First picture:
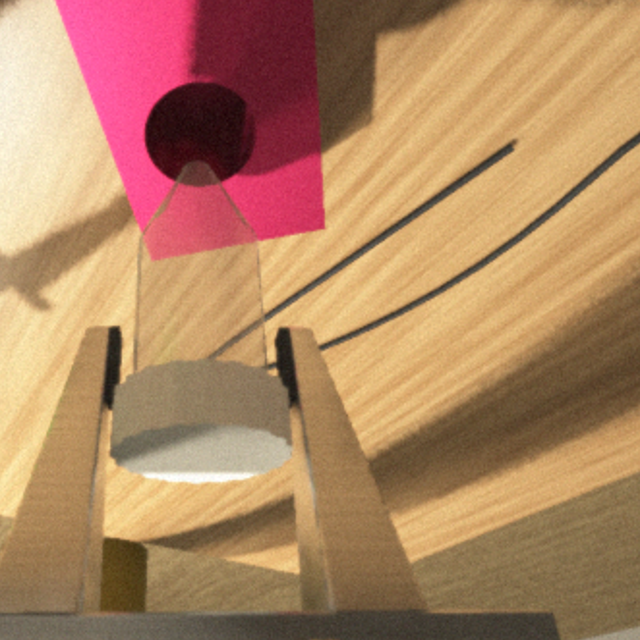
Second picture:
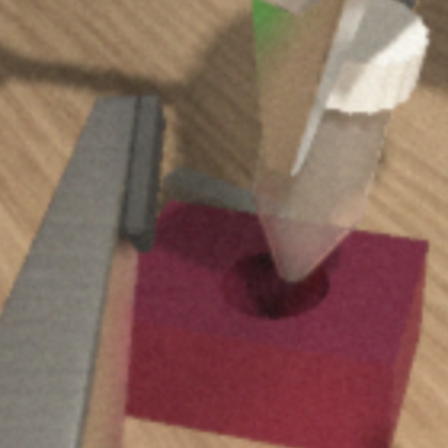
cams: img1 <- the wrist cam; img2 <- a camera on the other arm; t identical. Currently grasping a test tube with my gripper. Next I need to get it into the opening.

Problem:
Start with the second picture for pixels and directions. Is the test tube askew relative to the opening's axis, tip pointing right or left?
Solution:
left
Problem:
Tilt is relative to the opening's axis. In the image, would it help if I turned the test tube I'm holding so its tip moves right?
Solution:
Yes
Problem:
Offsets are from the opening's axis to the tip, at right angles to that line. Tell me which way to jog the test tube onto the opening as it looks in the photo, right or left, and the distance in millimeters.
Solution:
Left, 4 millimeters
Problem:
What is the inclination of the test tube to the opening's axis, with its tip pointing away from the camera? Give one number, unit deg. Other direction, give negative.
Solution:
5.6
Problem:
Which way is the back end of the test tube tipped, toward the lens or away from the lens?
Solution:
Toward the lens
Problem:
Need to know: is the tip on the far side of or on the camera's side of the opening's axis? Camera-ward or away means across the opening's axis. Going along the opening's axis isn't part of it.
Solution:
camera's side
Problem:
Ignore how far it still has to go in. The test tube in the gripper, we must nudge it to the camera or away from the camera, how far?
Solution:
Away from the camera, 3 mm.
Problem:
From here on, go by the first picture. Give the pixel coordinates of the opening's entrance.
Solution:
(200, 138)
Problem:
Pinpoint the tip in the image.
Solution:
(197, 171)
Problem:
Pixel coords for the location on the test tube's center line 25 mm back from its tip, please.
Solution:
(198, 246)
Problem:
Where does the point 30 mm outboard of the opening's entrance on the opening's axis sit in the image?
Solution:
(203, 207)
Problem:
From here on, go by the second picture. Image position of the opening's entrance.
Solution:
(275, 283)
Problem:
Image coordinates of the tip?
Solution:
(291, 271)
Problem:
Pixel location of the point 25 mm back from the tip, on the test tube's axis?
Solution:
(308, 200)
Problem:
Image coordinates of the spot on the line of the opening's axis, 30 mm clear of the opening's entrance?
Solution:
(275, 192)
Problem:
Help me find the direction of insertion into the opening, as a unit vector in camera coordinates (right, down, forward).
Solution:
[-0.05, 0.85, 0.53]
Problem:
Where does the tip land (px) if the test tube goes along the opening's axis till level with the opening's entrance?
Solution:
(291, 291)
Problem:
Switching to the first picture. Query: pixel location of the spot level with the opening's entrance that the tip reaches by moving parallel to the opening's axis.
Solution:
(196, 157)
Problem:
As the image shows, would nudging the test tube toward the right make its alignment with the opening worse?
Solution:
No
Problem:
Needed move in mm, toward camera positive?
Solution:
5 mm
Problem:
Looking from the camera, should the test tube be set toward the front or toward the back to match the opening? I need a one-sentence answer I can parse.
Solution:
It should be set toward the front.
